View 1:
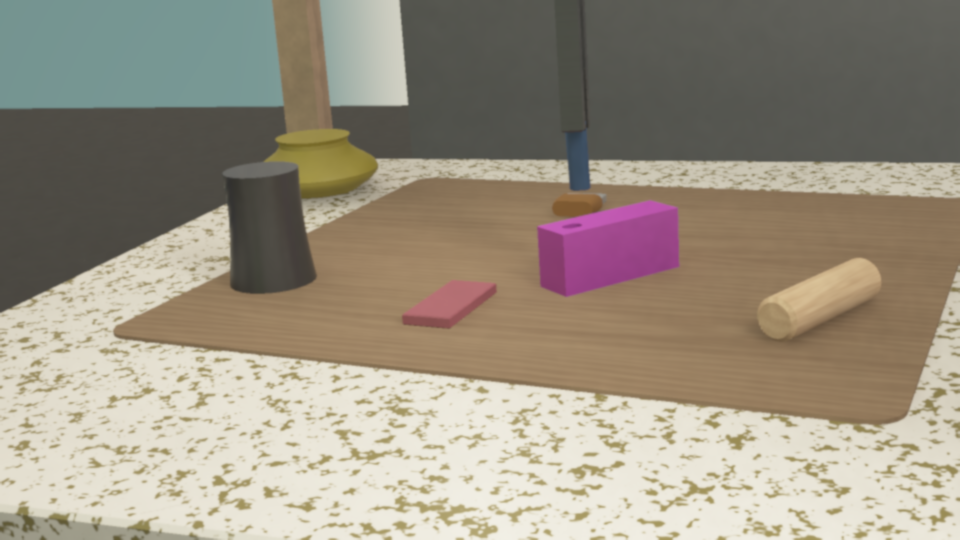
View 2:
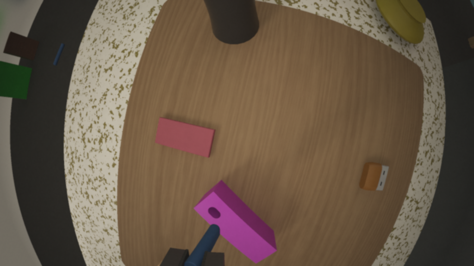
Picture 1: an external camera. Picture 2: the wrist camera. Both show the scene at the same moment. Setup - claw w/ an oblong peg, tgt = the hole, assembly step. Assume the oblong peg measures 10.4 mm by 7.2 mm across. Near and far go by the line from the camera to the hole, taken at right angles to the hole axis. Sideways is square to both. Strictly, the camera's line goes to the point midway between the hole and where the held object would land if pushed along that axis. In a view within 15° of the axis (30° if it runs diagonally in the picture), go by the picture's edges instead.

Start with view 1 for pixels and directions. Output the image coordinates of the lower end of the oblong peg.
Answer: [580, 188]

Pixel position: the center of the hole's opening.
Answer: [572, 225]

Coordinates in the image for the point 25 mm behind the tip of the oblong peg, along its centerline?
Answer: [576, 139]

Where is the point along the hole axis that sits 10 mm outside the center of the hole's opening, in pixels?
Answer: [571, 206]

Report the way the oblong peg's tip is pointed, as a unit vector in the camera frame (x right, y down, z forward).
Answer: [0.10, 0.93, 0.35]

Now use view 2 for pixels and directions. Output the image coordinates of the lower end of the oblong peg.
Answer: [214, 230]

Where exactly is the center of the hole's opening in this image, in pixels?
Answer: [214, 212]

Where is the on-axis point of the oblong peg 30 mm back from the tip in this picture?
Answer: [199, 256]

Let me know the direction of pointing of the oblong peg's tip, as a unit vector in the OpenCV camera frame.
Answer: [0.17, 0.01, 0.99]

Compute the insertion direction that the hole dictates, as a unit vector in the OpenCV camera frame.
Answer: [0.10, -0.02, 0.99]

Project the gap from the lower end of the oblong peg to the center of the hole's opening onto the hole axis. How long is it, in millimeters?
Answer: 18 mm

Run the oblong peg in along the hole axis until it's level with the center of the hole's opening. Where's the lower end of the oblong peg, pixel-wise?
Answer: [220, 218]

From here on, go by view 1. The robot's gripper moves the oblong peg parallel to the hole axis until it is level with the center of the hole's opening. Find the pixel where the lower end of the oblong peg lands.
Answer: [581, 223]

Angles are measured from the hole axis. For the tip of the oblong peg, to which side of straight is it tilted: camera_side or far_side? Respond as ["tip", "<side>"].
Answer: ["tip", "far_side"]

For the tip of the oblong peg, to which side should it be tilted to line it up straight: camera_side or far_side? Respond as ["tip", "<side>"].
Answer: ["tip", "camera_side"]

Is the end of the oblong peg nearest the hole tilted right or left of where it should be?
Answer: right

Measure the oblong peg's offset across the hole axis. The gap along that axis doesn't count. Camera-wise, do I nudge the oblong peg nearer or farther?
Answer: nearer

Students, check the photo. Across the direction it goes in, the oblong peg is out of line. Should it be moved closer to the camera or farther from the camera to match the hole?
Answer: Closer

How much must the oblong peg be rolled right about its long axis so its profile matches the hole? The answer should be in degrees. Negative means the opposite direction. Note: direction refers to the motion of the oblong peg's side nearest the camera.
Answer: 43.3

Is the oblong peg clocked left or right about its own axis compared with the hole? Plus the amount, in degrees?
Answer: Left, 43.3°

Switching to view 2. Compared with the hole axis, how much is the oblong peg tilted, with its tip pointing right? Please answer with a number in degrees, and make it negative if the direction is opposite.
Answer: 4.2

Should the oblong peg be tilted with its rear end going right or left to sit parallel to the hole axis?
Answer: Right
